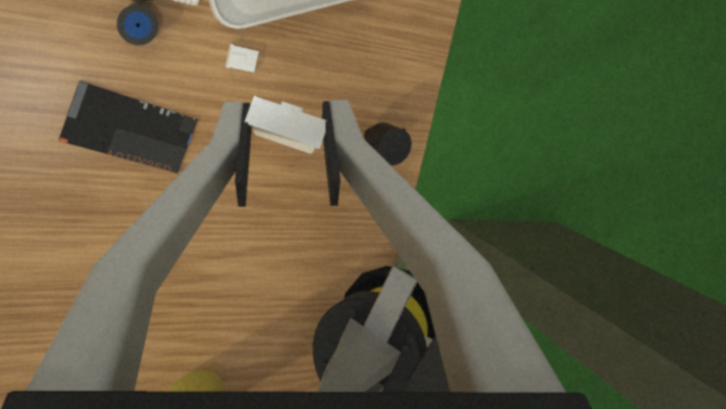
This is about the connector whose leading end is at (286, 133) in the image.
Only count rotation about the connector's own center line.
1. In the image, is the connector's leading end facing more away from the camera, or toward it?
Away
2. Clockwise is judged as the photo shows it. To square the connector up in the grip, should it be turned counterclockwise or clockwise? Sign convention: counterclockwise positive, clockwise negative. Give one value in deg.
+20
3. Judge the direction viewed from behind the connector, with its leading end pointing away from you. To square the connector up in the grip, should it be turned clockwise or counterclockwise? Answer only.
Counterclockwise
